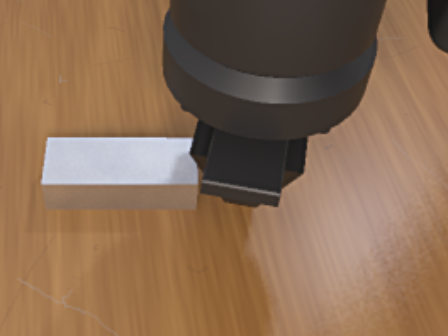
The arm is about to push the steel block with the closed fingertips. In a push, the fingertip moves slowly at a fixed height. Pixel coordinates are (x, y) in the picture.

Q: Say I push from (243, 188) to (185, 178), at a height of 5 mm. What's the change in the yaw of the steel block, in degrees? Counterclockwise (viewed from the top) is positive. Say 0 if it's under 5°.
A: 0
